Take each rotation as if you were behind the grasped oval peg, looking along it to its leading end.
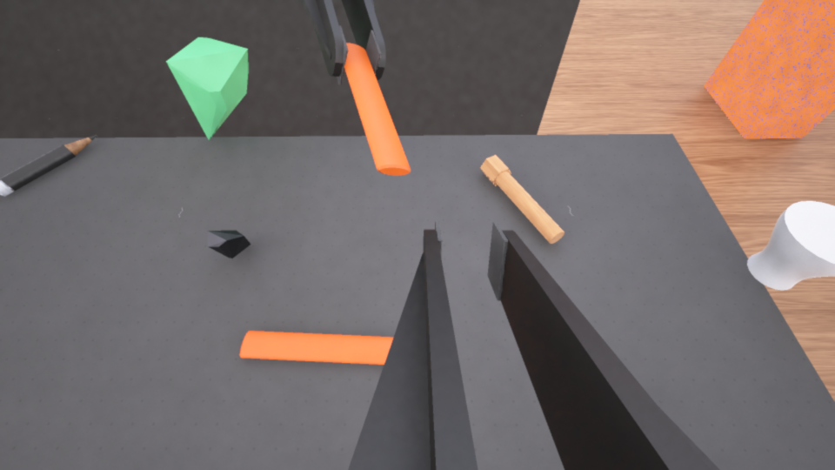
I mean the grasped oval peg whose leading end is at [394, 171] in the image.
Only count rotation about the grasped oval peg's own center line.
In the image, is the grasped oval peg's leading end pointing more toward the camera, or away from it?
toward
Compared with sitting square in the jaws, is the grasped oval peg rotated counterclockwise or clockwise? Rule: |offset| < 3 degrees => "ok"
counterclockwise
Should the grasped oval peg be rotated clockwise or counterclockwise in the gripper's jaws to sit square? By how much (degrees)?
clockwise, 6.4 degrees
